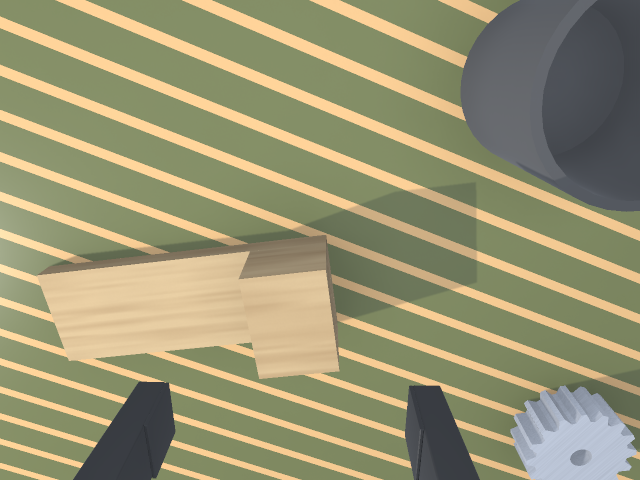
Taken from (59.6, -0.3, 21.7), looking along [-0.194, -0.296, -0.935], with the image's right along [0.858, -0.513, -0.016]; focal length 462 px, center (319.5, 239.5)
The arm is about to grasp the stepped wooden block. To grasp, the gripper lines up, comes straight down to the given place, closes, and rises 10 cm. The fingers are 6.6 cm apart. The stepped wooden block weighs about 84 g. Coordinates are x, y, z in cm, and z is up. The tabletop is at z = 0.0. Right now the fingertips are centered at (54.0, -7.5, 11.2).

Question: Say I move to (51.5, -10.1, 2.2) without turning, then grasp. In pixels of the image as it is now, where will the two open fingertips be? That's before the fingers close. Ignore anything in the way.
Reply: (220, 337) and (355, 338)

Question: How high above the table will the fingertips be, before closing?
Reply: 2.2 cm

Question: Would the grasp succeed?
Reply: Yes.

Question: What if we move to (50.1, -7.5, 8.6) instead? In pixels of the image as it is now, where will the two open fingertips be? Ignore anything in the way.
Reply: (107, 400) and (294, 403)
